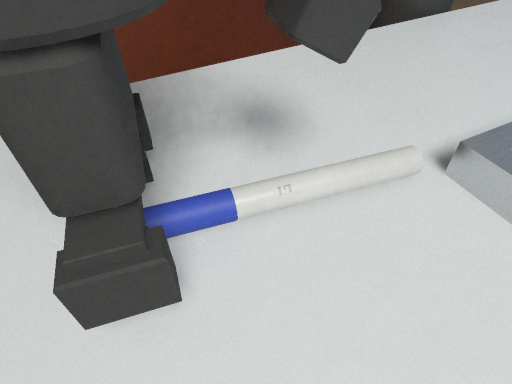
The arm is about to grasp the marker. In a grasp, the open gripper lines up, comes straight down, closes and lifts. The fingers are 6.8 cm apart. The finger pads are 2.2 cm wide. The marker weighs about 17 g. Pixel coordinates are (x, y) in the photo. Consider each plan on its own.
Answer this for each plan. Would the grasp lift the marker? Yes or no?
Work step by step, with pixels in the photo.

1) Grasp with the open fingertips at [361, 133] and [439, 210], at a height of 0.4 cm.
Way in: clear.
The fingers overlap it by 1.2 cm from their tips.
Width at the pads: 1.5 cm
Once gripped, the pads press on it head-on.
Weight: about 17 g
Center of mass: [290, 189], 6.3 cm horizontally from the middle of where it's gripped
The pads can hold that.
Answer: Yes

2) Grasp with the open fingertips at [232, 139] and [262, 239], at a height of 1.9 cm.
Way in: clear.
Between the pads: nothing. They close 0.3 cm short of it.
Answer: No

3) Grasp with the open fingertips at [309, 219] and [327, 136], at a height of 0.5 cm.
Way in: clear.
The fingers overlap it by 1.1 cm from their tips.
Width at the pads: 3.2 cm
Once gripped, the pads press on it head-on.
Weight: about 17 g
Center of mass: [290, 189], 1.4 cm horizontally from the middle of where it's gripped
The pads can hold that.
Answer: Yes

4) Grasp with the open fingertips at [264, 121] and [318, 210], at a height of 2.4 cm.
Way in: clear.
Between the pads: nothing. They close 0.8 cm short of it.
Answer: No
